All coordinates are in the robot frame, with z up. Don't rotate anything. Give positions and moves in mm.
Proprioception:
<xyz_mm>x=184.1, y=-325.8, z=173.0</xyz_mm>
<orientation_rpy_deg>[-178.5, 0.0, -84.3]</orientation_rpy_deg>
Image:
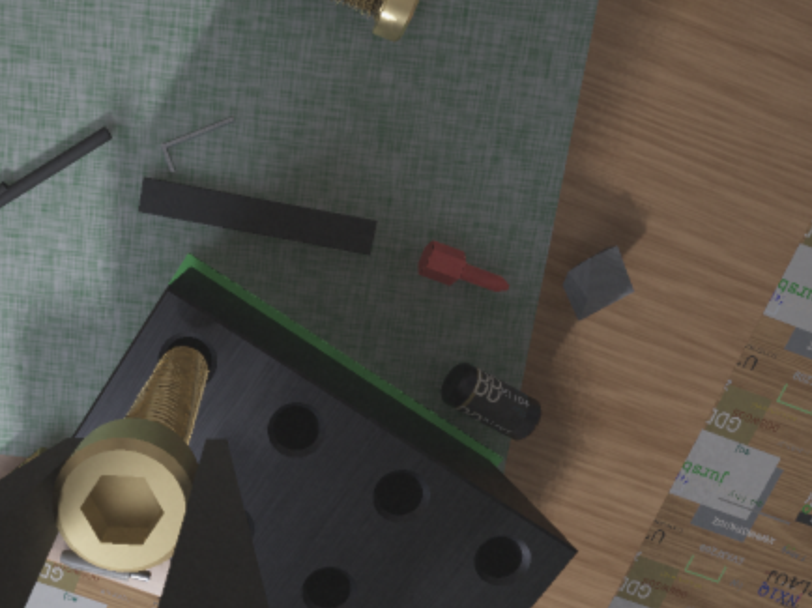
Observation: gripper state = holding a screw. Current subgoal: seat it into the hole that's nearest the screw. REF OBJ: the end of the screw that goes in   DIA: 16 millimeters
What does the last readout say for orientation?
[-178.5, 0.0, -84.3]
